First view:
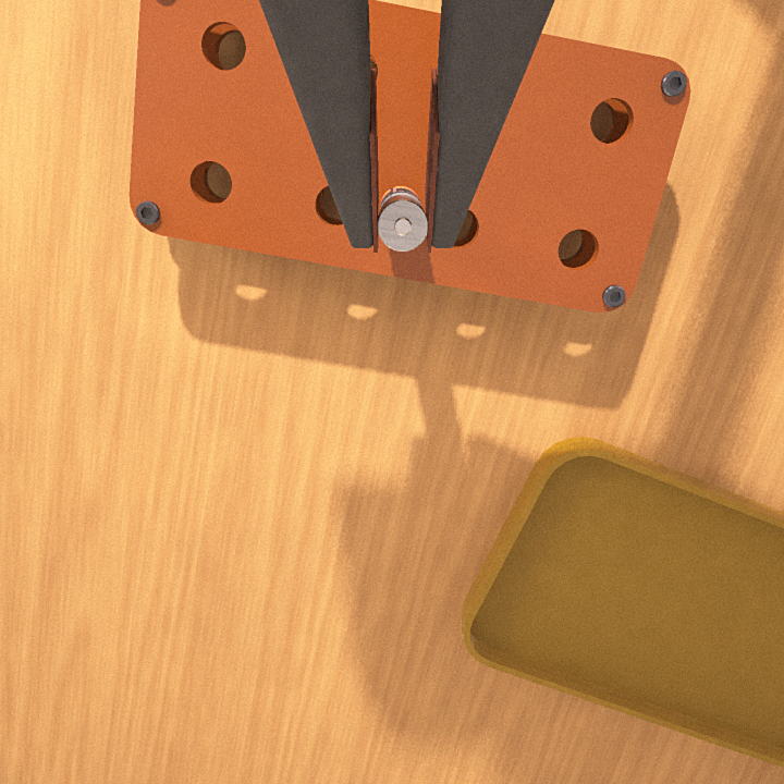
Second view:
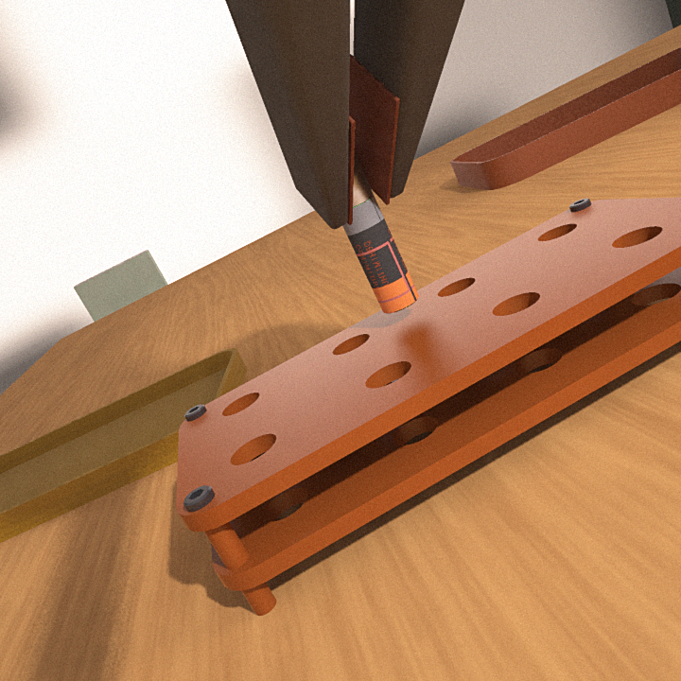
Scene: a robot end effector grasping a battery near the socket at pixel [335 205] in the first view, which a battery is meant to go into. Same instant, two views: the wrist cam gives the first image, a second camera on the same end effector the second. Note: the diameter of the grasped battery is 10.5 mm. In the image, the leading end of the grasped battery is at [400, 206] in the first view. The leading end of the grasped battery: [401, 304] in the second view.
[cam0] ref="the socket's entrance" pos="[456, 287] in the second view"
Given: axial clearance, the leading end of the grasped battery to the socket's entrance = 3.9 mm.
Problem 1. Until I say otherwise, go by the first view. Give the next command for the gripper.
Move the battery 17.2 mm left. Then guide it straight in.
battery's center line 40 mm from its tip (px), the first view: [402, 223]
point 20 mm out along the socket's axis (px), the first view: [329, 213]
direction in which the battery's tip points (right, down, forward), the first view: [0.00, -0.33, 0.94]
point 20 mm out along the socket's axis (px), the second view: [428, 221]
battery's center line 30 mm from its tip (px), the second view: [353, 201]
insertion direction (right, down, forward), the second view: [0.43, 0.86, 0.28]
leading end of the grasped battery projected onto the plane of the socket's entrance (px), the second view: [407, 317]
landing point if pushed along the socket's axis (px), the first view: [400, 205]

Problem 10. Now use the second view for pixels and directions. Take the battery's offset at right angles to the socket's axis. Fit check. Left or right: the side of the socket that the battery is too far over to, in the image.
Left

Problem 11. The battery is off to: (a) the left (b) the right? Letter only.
a

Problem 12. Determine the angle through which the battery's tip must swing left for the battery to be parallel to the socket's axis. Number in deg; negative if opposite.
0
